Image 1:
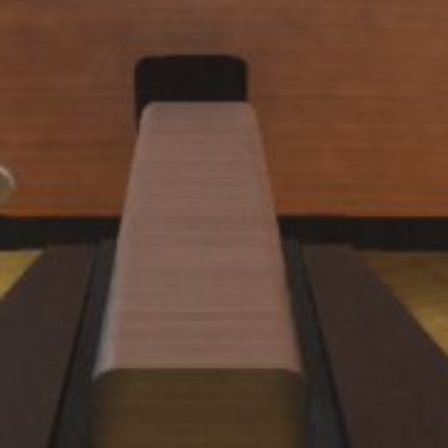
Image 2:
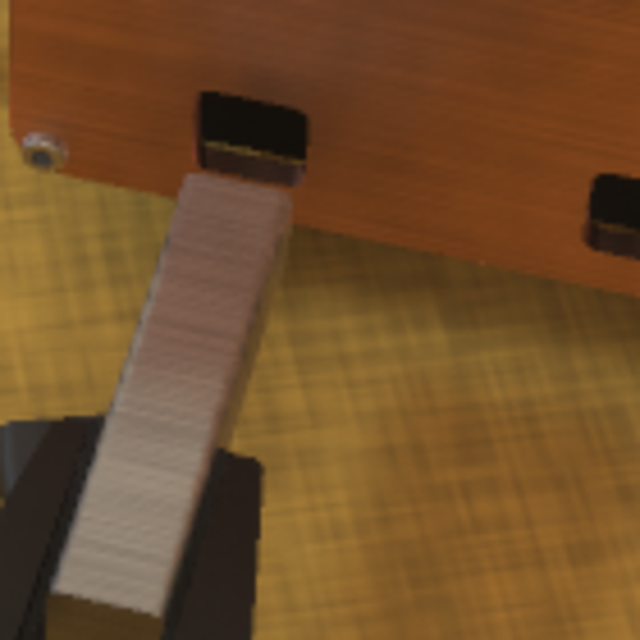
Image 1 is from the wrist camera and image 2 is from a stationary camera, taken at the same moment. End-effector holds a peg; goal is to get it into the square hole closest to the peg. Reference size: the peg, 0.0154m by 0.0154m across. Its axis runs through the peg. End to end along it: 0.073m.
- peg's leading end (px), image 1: (199, 156)
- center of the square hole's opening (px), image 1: (191, 110)
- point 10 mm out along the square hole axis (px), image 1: (191, 129)
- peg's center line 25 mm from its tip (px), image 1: (199, 221)
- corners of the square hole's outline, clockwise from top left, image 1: (133, 55), (249, 55), (248, 165), (135, 165)
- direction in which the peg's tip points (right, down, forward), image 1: [0.00, -0.43, 0.90]
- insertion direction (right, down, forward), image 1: [0.00, -0.43, 0.90]
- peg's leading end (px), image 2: (236, 217)
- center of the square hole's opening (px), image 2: (249, 139)
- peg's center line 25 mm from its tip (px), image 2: (194, 351)
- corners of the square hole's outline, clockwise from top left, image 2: (194, 87), (310, 111), (303, 190), (190, 166)
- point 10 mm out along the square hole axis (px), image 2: (233, 190)
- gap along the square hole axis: 12.0 mm
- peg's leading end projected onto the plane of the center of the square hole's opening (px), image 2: (255, 155)
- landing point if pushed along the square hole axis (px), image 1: (199, 131)
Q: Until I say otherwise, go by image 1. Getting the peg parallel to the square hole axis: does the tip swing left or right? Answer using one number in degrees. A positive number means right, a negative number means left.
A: 0
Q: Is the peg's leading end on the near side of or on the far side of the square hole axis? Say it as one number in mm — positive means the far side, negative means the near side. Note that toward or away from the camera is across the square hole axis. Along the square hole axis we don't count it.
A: 3.2
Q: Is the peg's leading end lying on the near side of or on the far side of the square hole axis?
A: far side
